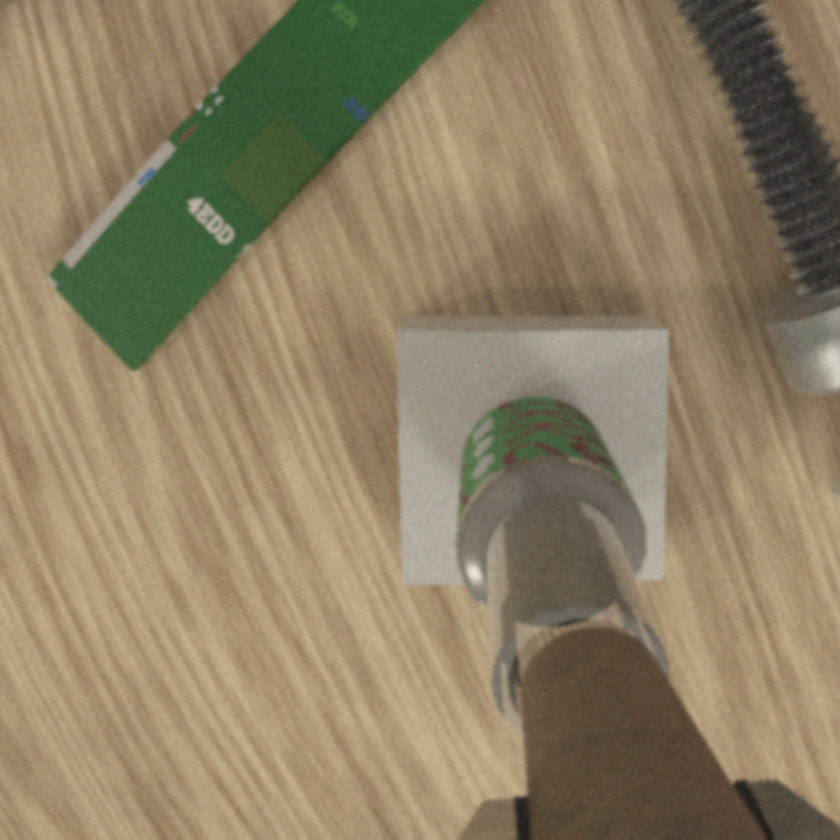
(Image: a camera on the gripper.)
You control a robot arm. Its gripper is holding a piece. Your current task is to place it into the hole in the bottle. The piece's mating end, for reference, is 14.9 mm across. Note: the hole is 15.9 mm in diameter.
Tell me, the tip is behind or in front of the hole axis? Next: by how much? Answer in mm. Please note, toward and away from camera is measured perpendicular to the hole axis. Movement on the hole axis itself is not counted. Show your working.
Tip at [592, 690], hole at [581, 682]
Gap along the axis ≈ 10.3 mm
Pushed straight in, it lands at [581, 645]
Its miss has a component of 36.9 px toward the viewer
Scale that way ≈ 7.95 px/mm
Offset = 36.9 / 7.95 = 4.6 mm
Answer: in front, 4.6 mm
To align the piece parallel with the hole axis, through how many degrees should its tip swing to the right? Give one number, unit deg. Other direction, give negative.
2
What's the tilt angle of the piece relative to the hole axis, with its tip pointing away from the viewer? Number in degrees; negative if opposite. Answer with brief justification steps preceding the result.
Tip at [592, 690]
20 mm back along its center line: [624, 792]
If it were straight, that would be at [621, 807]
The difference has a component of 13.5 px toward the viewer
At about 9.69 px/mm, that's 13.5 / 9.69 = 1.4 mm
Its rear end leans asin(1.4 / 20) = 4° that way, so its tip points away from the viewer
Answer: 4
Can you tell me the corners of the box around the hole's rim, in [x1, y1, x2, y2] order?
[508, 618, 654, 742]
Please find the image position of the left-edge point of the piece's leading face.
[522, 705]
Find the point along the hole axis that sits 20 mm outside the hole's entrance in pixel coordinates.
[605, 784]
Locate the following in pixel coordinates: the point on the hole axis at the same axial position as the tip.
[592, 730]
